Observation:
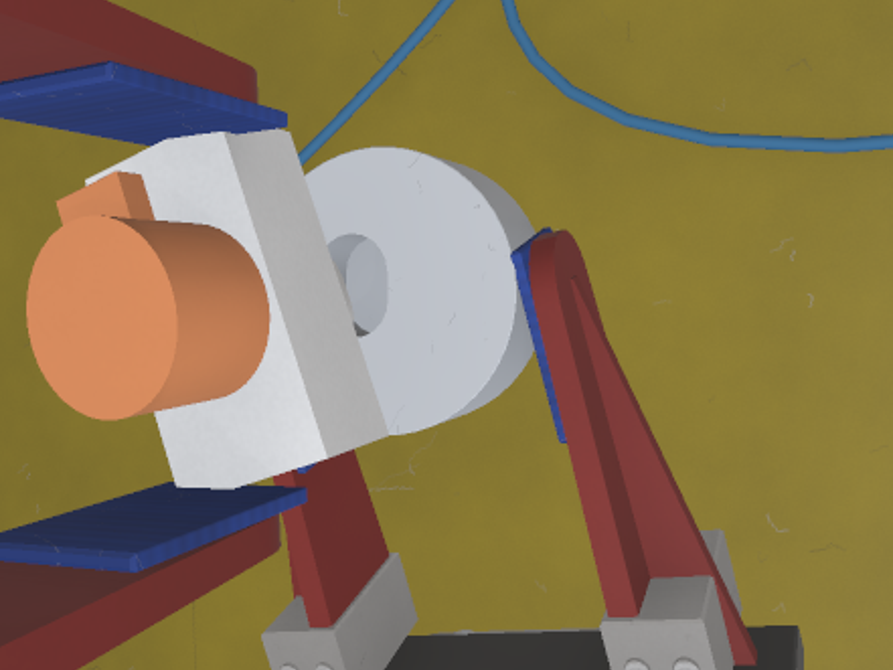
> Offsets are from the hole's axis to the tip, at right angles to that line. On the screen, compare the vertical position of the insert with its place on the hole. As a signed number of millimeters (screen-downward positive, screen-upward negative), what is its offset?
+2.9 mm
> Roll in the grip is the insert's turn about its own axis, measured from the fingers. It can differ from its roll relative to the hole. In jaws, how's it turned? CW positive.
-17°
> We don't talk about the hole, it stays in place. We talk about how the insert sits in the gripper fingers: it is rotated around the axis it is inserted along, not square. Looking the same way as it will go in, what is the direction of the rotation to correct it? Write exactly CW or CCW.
CW
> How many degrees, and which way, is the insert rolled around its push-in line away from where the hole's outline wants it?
18° counterclockwise.
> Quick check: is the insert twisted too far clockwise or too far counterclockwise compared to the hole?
counterclockwise
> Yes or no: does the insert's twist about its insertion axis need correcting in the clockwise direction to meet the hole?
Yes
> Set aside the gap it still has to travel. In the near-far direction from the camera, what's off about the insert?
It's too near the camera.
